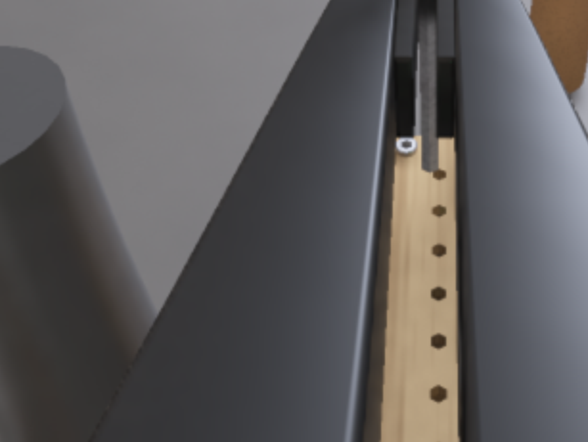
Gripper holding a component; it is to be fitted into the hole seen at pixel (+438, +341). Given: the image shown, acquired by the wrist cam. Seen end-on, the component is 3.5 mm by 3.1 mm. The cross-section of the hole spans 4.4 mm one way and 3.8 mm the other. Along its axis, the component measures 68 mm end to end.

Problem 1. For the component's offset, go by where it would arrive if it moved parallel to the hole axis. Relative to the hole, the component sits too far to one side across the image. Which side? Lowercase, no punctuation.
left
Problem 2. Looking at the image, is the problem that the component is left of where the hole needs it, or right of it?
It's left of it.
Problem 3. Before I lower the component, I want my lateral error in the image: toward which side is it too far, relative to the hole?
The left.
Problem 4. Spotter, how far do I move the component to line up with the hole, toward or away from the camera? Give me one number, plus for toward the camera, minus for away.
-7 mm
